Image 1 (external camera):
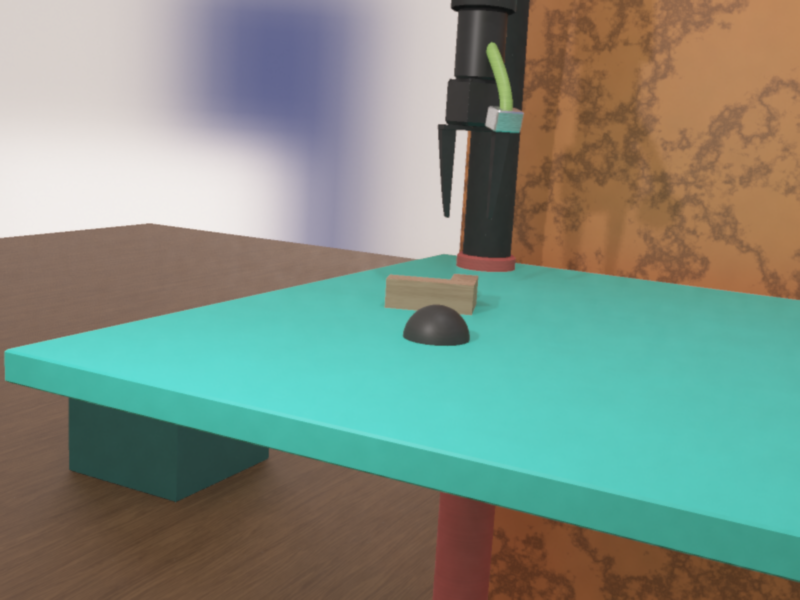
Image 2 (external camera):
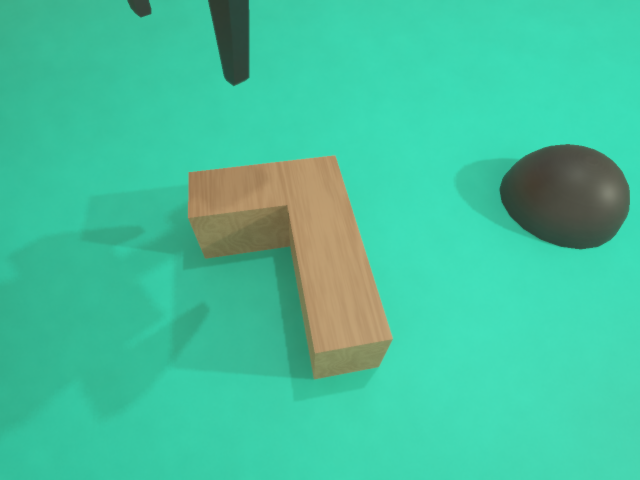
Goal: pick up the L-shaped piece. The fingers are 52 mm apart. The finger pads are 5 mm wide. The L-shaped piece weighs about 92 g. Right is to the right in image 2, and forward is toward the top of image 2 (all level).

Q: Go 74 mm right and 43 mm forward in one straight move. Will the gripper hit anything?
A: No
